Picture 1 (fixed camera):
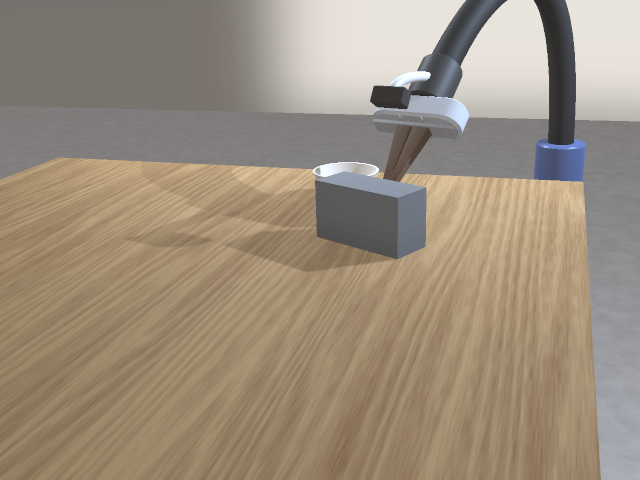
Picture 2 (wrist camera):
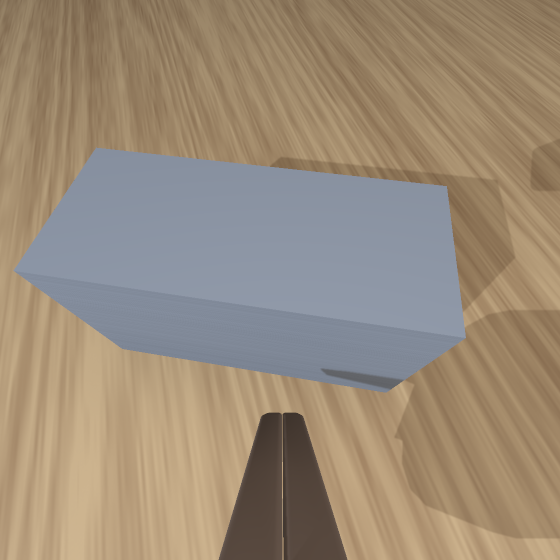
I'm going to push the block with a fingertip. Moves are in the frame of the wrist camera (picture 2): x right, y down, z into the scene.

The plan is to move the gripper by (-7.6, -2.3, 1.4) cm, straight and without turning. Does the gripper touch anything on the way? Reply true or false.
false
